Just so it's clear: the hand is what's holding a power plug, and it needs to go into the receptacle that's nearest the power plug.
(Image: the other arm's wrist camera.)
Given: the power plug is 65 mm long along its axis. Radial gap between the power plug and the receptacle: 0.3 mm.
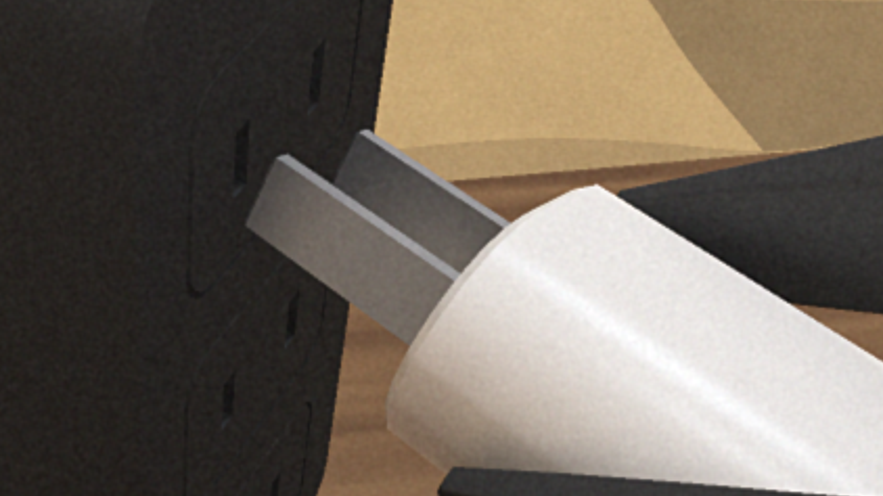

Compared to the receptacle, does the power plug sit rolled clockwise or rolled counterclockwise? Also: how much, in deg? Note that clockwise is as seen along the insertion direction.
22 deg clockwise

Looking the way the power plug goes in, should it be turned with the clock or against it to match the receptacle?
Against it

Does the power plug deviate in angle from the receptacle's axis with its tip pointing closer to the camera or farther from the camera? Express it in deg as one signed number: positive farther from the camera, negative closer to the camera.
3

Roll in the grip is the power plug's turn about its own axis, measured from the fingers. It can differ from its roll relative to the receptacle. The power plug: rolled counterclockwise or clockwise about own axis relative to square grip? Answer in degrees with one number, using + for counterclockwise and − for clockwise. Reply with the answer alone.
-22

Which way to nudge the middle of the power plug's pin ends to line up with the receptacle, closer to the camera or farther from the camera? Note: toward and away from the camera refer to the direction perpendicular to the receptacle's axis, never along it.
Farther

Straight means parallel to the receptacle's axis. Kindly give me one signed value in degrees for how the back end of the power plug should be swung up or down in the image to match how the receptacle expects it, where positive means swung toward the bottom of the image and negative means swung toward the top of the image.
-12°

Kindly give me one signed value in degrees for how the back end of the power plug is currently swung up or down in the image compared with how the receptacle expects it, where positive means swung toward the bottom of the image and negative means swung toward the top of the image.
+12°
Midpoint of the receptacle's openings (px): [280, 117]
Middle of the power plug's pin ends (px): [305, 173]
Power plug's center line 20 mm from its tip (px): [513, 317]
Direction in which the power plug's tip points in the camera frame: [-0.71, -0.56, 0.43]
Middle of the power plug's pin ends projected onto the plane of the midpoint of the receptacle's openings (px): [254, 153]
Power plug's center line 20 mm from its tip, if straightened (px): [544, 268]
